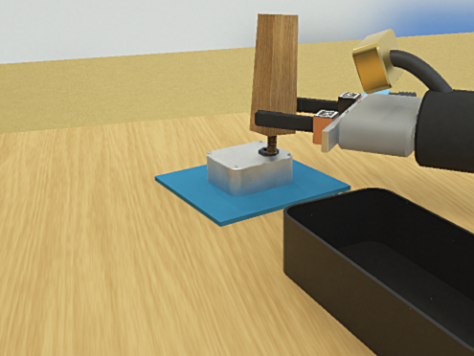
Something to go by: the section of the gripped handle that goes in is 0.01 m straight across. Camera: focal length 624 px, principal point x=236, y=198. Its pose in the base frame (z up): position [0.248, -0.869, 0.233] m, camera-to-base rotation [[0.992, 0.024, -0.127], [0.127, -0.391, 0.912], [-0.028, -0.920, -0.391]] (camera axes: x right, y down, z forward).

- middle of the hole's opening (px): x=268, y=149
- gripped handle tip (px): x=271, y=152
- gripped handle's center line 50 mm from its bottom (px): x=273, y=100
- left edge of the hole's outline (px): x=263, y=149
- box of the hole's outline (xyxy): [263, 147, 274, 151]
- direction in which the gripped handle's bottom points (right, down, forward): [-0.03, 0.96, 0.30]
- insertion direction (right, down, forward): [0.03, 0.92, 0.39]
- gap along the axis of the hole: 1 mm
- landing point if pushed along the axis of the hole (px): x=271, y=153
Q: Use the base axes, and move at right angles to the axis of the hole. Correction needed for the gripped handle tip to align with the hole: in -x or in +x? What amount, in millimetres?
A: -x, 4 mm
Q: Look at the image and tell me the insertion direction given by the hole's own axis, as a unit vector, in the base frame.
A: [0.00, 0.00, -1.00]
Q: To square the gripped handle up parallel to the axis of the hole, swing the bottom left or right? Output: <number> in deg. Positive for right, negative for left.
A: 3
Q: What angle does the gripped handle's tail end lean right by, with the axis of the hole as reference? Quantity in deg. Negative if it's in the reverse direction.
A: 3
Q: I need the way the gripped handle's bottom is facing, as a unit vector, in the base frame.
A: [-0.04, -0.11, -0.99]
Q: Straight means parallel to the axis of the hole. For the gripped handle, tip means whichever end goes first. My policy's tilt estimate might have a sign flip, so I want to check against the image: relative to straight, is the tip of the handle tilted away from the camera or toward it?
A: The tip is tilted toward the camera.
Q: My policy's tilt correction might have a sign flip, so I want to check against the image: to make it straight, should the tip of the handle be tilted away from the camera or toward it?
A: The tip should be tilted away from the camera.
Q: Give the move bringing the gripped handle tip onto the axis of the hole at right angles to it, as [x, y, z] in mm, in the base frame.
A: [-3.5, 11.0, 0.0]
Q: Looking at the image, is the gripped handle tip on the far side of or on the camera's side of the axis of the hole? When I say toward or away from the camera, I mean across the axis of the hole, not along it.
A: camera's side
